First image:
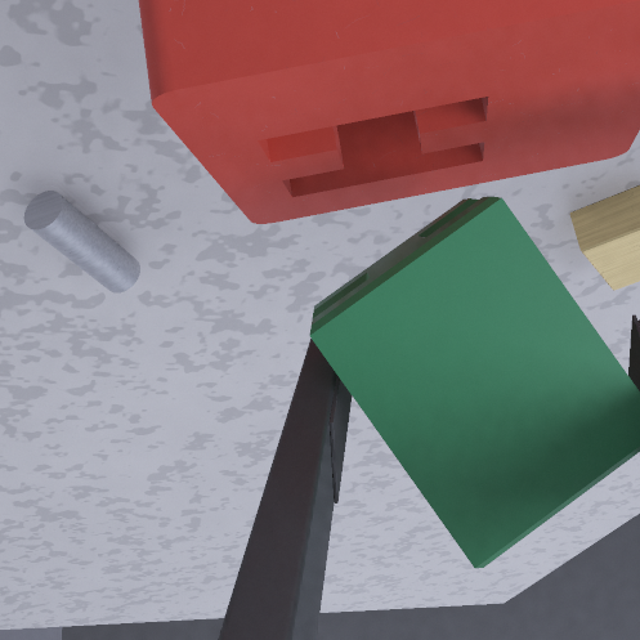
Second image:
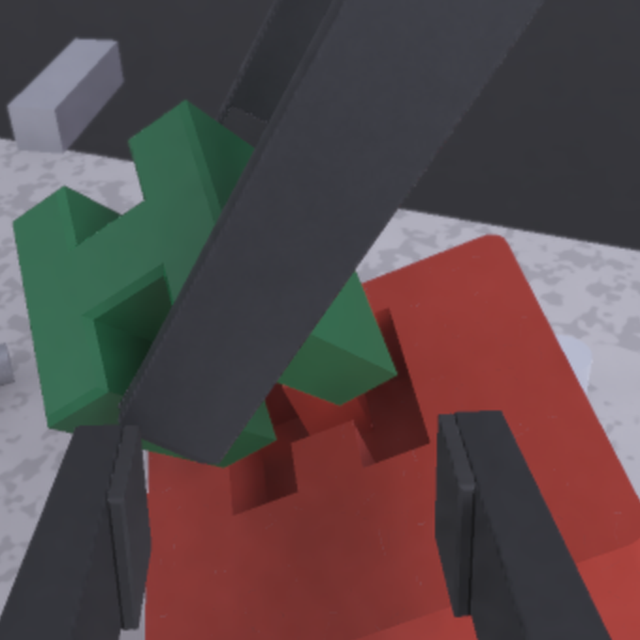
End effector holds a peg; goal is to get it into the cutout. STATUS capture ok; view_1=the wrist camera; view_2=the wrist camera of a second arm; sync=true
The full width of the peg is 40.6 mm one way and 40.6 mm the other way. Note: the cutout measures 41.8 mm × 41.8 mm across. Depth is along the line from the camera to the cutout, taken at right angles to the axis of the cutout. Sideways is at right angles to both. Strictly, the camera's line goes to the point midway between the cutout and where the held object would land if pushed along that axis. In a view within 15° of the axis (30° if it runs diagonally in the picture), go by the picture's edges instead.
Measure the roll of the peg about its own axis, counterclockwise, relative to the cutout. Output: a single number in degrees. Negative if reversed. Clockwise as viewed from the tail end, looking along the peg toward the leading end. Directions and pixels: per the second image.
-1
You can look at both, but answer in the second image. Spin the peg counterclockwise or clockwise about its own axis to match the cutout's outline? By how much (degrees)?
counterclockwise, 1°
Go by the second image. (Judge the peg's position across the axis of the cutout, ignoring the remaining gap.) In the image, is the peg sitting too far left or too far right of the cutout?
Right
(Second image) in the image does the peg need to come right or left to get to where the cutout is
left
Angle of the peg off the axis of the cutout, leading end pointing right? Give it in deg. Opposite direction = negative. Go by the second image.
20
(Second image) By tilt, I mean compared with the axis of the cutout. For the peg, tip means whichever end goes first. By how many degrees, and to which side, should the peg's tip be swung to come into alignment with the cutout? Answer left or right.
20 degrees, left
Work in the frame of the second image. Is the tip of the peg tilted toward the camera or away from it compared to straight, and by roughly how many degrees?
Away from the camera, 22°
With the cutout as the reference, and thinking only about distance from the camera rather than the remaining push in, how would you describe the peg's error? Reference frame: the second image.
Further from the camera than the target
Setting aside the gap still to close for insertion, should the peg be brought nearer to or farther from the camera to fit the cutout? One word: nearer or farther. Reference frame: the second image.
nearer
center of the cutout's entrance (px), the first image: (380, 151)
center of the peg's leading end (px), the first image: (395, 255)
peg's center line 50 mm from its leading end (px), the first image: (547, 469)
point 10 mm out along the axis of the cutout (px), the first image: (389, 200)
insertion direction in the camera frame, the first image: [-0.18, -0.95, 0.27]
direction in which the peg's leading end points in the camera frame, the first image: [-0.58, -0.82, 0.00]
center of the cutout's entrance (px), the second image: (316, 404)
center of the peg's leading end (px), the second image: (280, 332)
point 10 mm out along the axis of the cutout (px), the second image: (298, 373)
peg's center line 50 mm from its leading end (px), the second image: (117, 259)
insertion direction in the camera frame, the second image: [0.38, 0.75, 0.54]
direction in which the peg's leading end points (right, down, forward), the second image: [0.52, 0.34, 0.78]
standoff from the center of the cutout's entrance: 21.0 mm
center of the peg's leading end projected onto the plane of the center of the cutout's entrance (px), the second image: (318, 400)
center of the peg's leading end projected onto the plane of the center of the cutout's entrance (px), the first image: (375, 151)
